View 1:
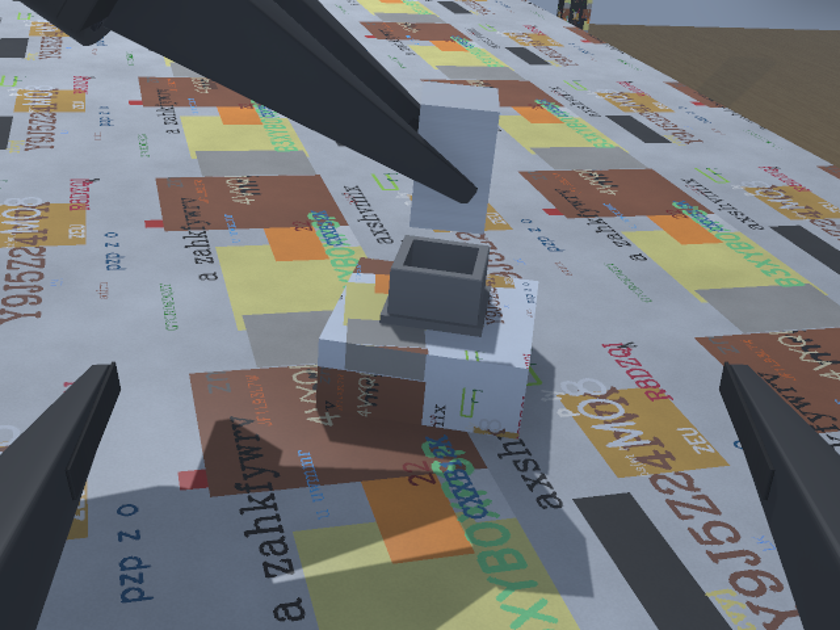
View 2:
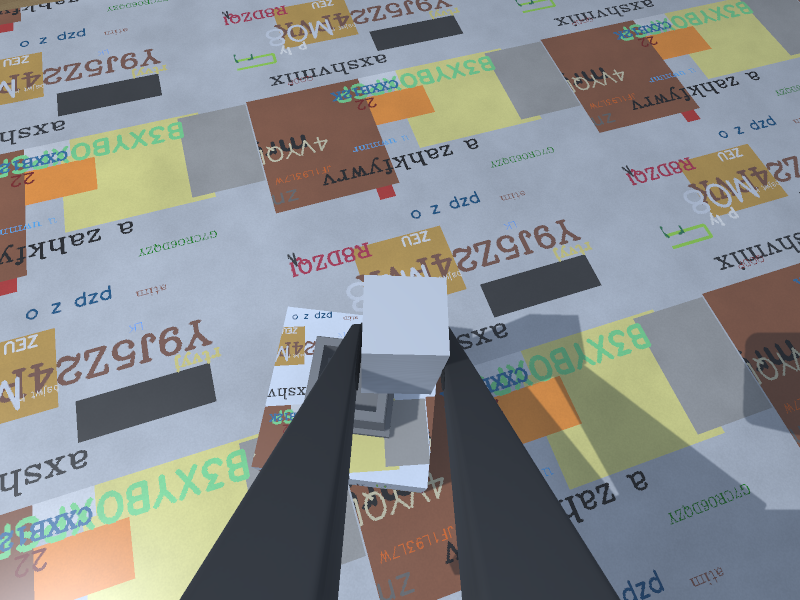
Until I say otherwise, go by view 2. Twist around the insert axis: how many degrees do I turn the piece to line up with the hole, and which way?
6.5°, clockwise

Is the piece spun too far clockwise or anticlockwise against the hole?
anticlockwise

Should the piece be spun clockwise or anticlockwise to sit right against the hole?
clockwise

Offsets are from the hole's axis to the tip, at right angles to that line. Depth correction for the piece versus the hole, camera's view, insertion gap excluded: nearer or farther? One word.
farther

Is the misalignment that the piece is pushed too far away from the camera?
No

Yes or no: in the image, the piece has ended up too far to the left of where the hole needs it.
No

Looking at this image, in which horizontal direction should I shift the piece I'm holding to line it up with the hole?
To the left.

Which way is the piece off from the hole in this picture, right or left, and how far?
Right, 17.0 mm

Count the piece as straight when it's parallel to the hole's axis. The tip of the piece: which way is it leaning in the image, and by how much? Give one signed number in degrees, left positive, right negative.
2.6°

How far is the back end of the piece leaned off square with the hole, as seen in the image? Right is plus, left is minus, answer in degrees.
2.6°
